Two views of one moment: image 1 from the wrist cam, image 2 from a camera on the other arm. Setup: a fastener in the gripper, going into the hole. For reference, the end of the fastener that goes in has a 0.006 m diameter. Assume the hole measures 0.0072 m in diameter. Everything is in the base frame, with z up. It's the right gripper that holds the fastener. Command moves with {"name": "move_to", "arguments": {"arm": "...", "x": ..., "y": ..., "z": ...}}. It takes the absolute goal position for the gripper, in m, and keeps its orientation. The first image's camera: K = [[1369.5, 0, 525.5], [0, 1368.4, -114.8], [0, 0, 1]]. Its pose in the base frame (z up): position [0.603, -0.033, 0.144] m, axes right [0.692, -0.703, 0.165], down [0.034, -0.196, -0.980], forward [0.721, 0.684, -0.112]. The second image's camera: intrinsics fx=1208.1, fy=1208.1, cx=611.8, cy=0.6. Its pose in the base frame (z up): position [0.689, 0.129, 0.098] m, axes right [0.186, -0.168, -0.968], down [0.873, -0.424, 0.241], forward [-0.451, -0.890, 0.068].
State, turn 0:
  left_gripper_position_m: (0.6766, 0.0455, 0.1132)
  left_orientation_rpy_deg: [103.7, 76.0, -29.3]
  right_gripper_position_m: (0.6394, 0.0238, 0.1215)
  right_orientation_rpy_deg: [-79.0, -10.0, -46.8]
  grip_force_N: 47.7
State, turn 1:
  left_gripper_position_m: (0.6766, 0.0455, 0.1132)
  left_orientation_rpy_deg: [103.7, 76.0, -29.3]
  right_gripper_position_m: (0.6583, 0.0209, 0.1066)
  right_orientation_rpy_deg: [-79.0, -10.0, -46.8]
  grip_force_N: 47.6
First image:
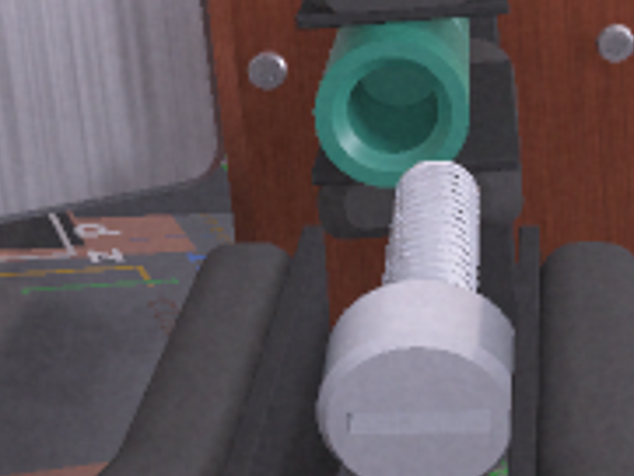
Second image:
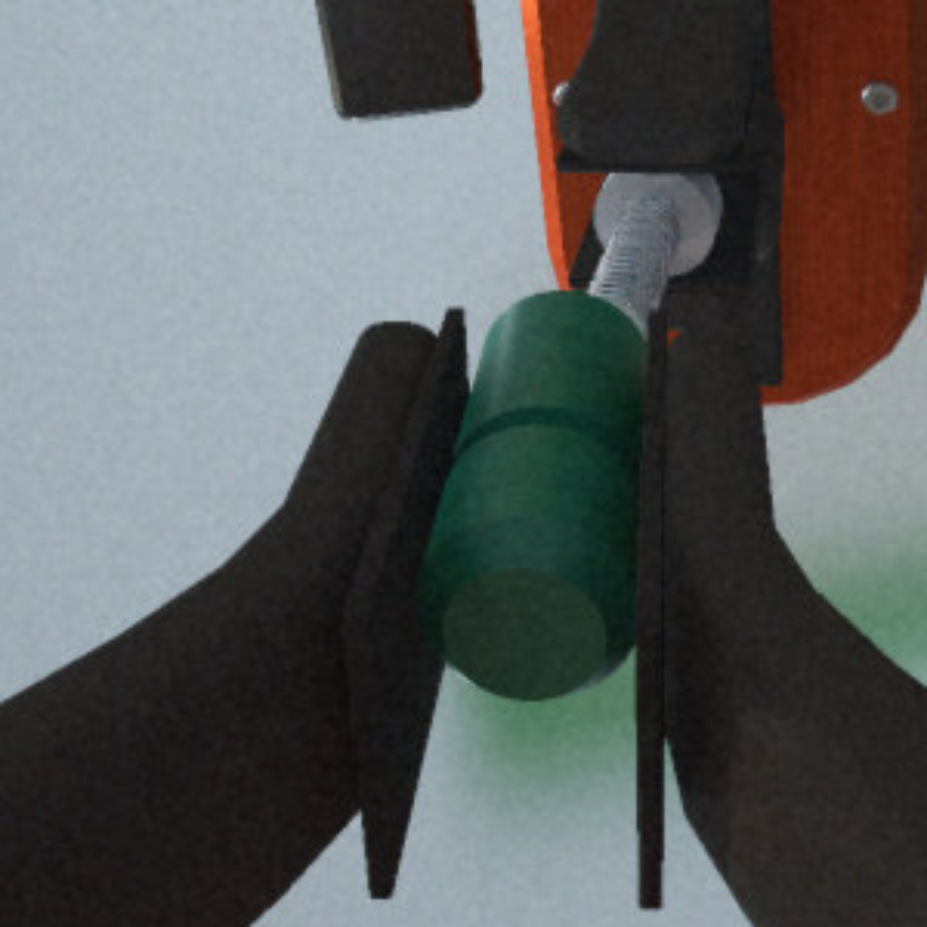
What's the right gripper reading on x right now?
0.6583
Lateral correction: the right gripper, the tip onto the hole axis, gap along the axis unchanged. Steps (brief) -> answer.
Now at (0.6583, 0.0209, 0.1066)
Move by (-0.0030, 0.0027, 0.0016)
x: 0.6583 - 0.0030 = 0.6553
y: 0.0209 + 0.0027 = 0.0236
z: 0.1066 + 0.0016 = 0.1082
Final answer: {"name": "move_to", "arguments": {"arm": "right", "x": 0.6553, "y": 0.0236, "z": 0.1082}}
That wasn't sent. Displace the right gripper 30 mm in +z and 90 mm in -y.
{"name": "move_to", "arguments": {"arm": "right", "x": 0.6583, "y": -0.0691, "z": 0.1366}}
